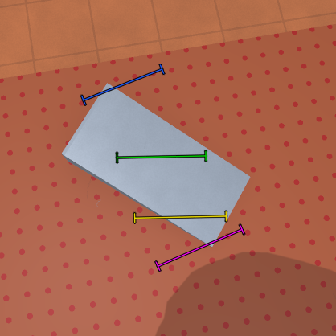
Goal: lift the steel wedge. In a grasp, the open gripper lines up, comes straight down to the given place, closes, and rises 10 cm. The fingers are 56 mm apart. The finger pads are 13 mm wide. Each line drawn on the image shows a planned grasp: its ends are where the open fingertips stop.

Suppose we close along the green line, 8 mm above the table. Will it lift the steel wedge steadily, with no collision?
No
